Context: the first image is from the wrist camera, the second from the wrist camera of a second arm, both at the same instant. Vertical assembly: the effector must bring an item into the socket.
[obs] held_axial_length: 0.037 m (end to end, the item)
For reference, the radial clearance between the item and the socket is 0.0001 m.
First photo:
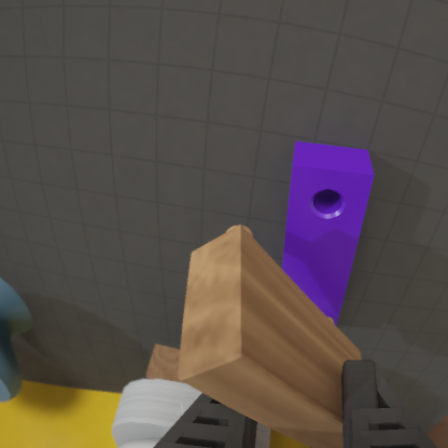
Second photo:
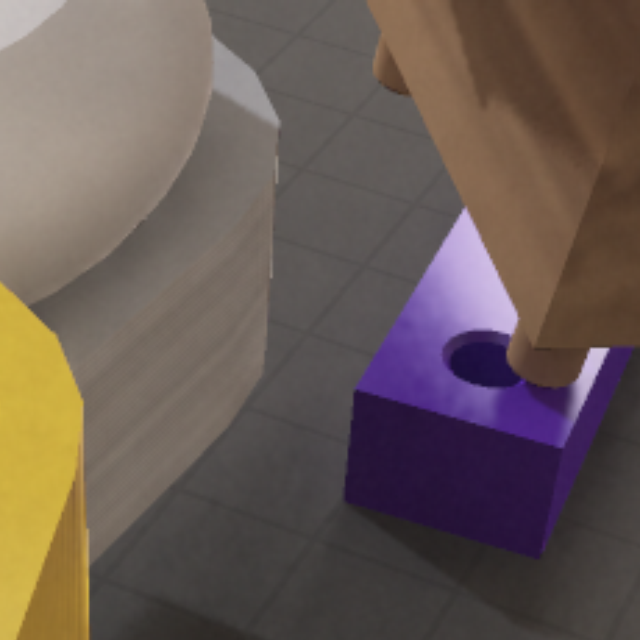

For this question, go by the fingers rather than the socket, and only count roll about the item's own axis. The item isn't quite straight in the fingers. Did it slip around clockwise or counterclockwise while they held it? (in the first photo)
It slipped around counterclockwise, 29 degrees.

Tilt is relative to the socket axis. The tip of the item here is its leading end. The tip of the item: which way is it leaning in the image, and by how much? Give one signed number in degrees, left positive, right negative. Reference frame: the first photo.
8°

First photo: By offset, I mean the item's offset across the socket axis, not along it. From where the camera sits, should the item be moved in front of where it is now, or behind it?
in front

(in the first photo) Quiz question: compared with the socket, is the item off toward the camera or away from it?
Away from it

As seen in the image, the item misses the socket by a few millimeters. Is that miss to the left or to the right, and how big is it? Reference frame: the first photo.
To the left, 7.3 mm

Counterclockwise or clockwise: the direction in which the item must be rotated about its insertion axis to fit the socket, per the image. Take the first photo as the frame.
clockwise
